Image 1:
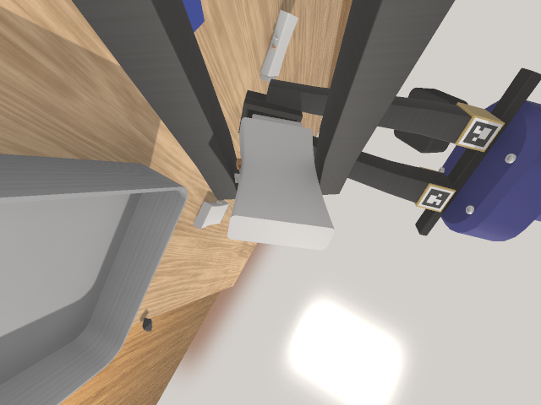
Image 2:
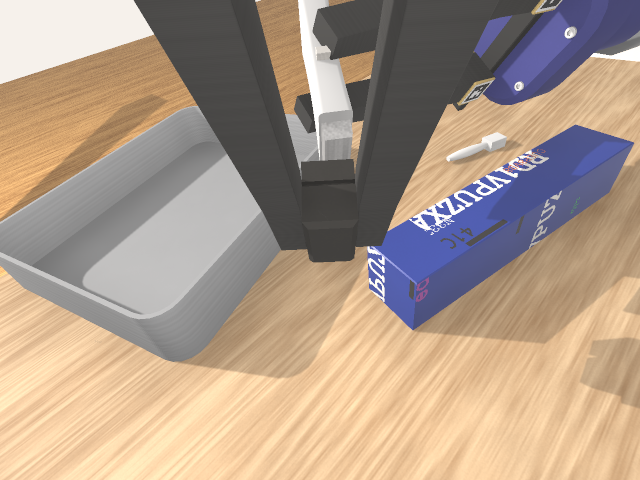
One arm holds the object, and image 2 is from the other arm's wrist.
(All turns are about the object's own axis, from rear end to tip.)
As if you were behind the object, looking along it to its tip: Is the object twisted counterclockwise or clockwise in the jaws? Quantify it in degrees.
clockwise, 15°

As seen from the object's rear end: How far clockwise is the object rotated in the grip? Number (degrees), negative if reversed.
15

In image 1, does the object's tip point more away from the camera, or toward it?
away
